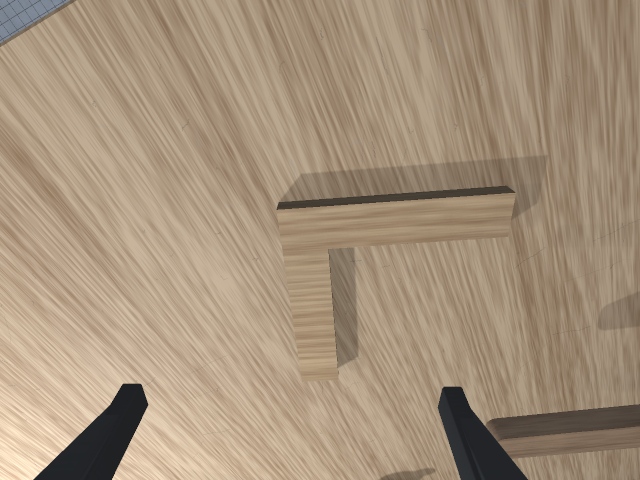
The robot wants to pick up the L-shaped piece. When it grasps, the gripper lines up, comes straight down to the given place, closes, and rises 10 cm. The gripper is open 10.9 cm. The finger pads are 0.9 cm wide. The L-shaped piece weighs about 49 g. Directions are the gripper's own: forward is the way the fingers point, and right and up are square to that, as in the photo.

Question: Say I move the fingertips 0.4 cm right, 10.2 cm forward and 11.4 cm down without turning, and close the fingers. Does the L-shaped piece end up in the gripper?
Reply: No

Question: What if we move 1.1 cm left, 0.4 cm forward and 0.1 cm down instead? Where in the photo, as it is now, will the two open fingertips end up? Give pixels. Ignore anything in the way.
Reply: [120, 387] and [406, 390]

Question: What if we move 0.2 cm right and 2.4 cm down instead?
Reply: [163, 434] and [433, 437]
